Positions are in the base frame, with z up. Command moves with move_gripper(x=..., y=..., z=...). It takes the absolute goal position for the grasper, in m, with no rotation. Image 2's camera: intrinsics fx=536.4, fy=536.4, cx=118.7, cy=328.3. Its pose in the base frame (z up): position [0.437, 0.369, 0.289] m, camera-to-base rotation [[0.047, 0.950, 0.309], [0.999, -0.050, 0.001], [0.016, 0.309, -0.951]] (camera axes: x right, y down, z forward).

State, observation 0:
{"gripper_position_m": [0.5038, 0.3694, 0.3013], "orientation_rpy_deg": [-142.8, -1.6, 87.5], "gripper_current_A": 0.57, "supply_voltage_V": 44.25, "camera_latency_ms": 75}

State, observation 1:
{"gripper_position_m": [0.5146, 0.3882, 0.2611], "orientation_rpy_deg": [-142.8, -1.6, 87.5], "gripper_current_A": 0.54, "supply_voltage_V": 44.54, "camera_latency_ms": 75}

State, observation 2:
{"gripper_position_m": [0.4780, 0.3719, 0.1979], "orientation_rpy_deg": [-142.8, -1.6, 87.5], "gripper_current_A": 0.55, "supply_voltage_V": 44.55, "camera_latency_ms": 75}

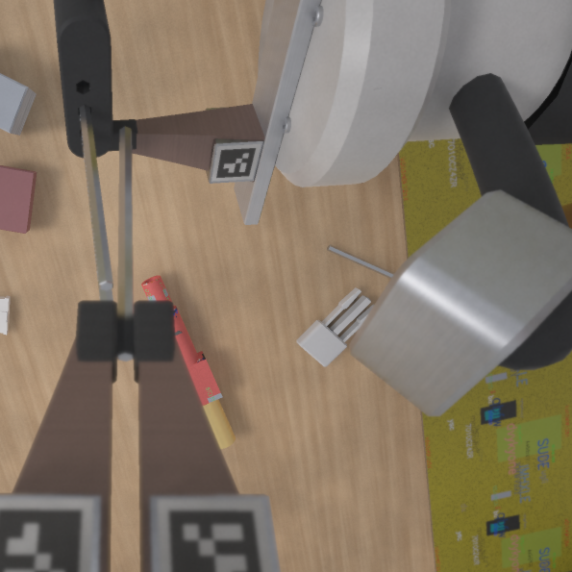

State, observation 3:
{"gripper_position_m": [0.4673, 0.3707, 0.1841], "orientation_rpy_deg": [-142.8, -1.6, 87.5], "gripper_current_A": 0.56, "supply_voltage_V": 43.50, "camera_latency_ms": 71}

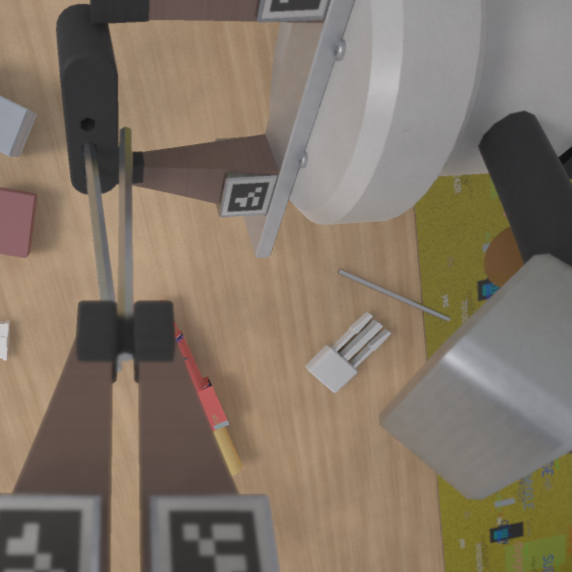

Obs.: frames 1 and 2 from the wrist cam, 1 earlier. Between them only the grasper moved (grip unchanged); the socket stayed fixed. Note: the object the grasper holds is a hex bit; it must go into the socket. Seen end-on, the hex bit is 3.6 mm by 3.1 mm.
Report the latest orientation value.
[-142.8, -1.6, 87.5]
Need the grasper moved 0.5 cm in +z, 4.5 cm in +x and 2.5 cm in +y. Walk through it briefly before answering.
Now at [0.4673, 0.3707, 0.1841]
Move by [0.0450, 0.0250, 0.0050]
x: 0.4673 + 0.0450 = 0.5123
y: 0.3707 + 0.0250 = 0.3957
z: 0.1841 + 0.0050 = 0.1891
Final answer: move_gripper(x=0.5123, y=0.3957, z=0.1891)
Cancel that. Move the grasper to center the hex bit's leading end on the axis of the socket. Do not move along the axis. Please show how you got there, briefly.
Now at [0.4673, 0.3707, 0.1841]
Move by [-0.0012, -0.0099, 0.0018]
x: 0.4673 - 0.0012 = 0.4661
y: 0.3707 - 0.0099 = 0.3608
z: 0.1841 + 0.0018 = 0.1859
Final answer: move_gripper(x=0.4661, y=0.3608, z=0.1859)
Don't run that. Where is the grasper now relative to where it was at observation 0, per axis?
[-0.0365, 0.0013, -0.1172]
